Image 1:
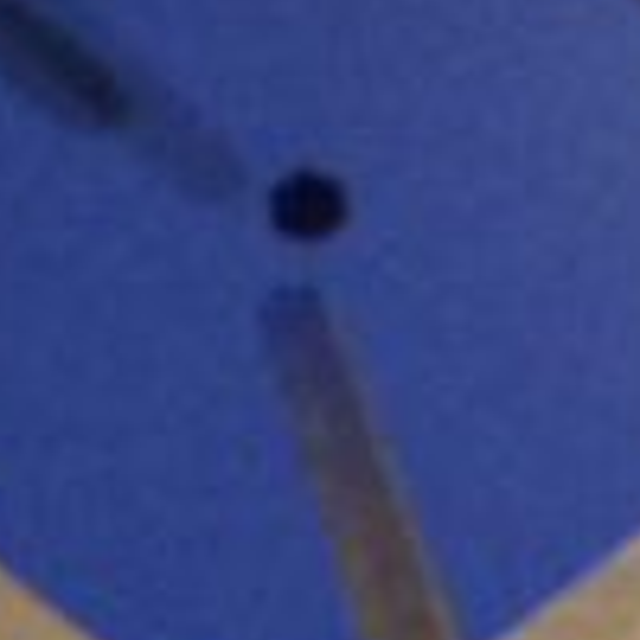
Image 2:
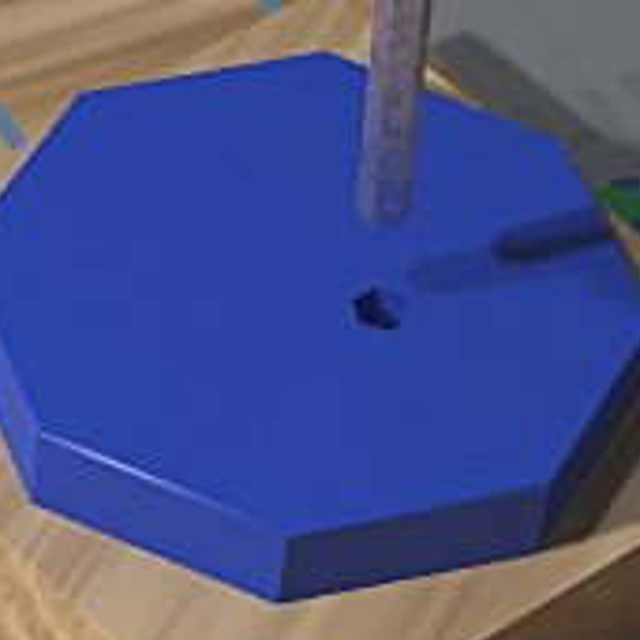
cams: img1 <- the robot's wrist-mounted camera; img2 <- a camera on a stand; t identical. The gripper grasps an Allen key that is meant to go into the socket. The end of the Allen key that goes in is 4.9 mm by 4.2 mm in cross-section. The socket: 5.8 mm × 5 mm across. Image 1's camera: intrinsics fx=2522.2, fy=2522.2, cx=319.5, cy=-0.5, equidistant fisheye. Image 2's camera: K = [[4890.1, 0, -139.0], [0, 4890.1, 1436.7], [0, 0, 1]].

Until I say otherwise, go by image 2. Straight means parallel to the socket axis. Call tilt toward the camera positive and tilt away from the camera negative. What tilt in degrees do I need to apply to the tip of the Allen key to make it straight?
+7.5°
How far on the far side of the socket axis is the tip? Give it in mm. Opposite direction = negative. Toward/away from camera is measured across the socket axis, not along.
2
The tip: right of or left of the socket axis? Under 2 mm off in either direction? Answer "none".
none
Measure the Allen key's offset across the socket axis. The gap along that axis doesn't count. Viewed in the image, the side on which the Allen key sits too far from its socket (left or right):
Left
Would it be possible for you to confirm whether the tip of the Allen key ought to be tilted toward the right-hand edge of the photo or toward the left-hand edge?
It ought to be tilted toward the left-hand edge.
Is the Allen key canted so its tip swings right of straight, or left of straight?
Right
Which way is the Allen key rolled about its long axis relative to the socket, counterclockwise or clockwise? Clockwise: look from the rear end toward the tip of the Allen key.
counterclockwise
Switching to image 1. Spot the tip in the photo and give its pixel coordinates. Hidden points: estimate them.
[295, 312]
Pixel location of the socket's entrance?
[307, 207]
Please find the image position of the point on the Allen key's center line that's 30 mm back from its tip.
[398, 615]
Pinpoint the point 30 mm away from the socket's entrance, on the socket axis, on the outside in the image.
[328, 477]
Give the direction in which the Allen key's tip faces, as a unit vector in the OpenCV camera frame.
[-0.18, -0.39, 0.90]
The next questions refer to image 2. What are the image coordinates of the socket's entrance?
[382, 309]
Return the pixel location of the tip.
[383, 210]
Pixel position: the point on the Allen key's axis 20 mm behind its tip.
[399, 49]
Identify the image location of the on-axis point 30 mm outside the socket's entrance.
[427, 41]
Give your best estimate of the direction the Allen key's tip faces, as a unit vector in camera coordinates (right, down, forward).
[0.03, 0.46, 0.89]
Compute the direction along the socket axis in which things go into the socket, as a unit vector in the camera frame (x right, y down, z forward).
[-0.04, 0.56, 0.83]
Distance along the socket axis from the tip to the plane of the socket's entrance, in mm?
10 mm
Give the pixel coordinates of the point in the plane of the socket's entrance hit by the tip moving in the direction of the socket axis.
[369, 295]
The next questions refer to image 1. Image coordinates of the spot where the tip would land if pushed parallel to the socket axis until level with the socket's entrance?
[290, 232]
